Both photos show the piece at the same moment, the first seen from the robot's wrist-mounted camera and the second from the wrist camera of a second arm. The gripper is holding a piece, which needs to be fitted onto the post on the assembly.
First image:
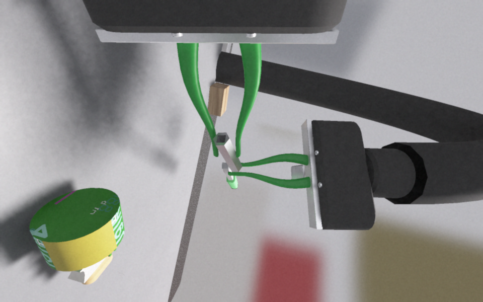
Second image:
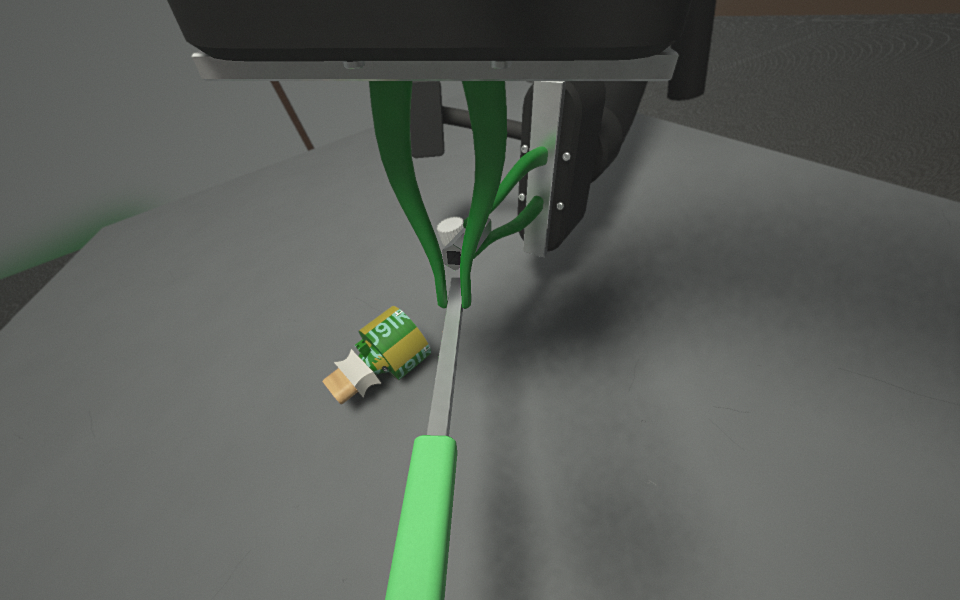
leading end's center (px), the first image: [235, 166]
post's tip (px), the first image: [225, 165]
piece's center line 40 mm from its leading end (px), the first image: [224, 145]
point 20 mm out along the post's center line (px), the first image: [222, 160]
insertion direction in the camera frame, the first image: [0.02, 0.29, 0.96]
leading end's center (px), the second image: [454, 257]
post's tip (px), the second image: [458, 283]
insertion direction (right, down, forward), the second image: [-0.04, 0.65, -0.76]
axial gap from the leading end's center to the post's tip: 4.3 mm
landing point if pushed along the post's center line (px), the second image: [453, 263]
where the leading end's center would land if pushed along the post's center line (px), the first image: [236, 167]

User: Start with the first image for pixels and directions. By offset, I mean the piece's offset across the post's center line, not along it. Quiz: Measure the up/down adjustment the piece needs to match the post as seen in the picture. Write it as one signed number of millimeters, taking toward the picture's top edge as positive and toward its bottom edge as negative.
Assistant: +2.0 mm

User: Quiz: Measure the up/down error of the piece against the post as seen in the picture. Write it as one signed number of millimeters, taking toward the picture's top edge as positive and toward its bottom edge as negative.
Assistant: -2.0 mm

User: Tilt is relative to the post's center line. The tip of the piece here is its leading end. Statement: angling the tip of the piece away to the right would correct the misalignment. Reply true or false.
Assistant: false

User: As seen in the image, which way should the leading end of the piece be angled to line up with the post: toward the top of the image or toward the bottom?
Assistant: top

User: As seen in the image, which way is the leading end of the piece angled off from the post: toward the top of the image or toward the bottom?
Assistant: bottom

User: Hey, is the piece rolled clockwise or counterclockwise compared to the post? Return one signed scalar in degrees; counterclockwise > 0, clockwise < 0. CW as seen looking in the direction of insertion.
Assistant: -3

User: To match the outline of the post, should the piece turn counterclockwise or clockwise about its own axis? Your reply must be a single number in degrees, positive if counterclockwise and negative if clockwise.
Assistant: +3

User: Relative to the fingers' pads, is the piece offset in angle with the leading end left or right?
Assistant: right

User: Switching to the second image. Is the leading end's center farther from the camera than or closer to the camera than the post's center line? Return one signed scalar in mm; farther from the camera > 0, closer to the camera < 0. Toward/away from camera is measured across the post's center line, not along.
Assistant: -10.7

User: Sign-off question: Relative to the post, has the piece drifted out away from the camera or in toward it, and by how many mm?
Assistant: In toward the camera, 10.7 mm

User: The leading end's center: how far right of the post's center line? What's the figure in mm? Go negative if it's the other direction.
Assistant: -3.7

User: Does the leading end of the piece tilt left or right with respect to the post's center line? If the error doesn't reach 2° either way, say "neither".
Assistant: left

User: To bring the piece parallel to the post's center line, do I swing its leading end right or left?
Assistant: right
